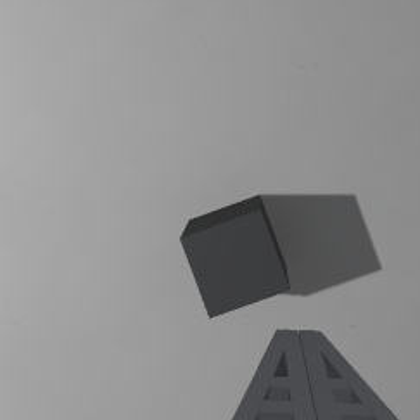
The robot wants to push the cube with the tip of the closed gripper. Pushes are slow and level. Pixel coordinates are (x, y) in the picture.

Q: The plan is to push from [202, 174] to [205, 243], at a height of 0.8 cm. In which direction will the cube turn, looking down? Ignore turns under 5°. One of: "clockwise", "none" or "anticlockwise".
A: anticlockwise
